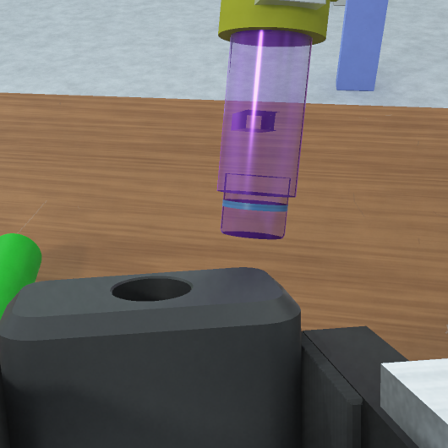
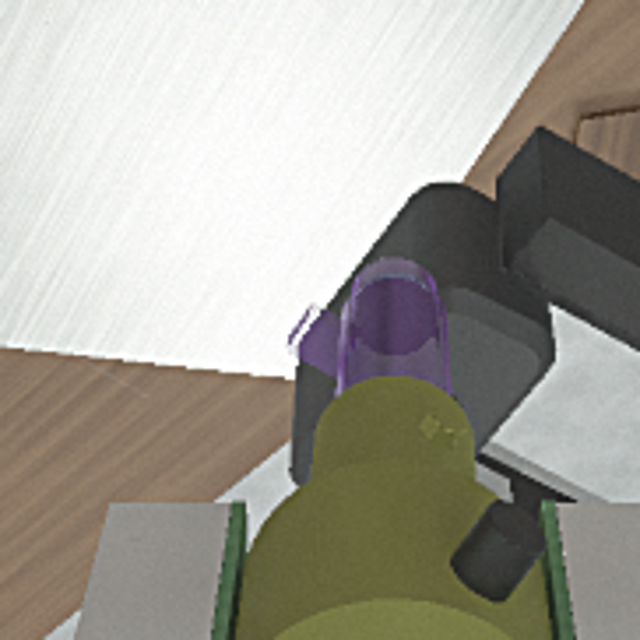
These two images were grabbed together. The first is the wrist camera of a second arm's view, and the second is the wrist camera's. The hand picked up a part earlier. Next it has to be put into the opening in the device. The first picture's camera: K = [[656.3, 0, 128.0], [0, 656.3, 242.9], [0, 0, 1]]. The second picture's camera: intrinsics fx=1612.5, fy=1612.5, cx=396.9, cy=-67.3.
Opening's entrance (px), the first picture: (151, 287)
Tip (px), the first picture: (252, 235)
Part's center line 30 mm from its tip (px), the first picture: (269, 54)
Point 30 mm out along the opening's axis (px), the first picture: (139, 80)
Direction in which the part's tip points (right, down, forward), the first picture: [-0.07, 0.99, 0.13]
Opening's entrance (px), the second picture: (418, 418)
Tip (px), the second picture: (394, 293)
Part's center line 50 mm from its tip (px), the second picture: (393, 551)
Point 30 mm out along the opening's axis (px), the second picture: (423, 597)
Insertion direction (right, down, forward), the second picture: [-0.01, -0.44, 0.90]
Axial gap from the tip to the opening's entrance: 3.3 mm
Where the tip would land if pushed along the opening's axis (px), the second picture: (394, 277)
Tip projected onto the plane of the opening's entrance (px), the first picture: (252, 253)
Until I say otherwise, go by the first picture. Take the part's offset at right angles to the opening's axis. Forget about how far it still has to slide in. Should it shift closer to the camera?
Yes
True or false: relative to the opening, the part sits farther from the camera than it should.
True
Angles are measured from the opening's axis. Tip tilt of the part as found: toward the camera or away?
As found, the tip is tilted 7° toward the camera.
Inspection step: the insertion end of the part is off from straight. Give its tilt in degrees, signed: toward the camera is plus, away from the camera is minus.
7°
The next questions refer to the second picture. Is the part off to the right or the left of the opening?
It's off to the left.
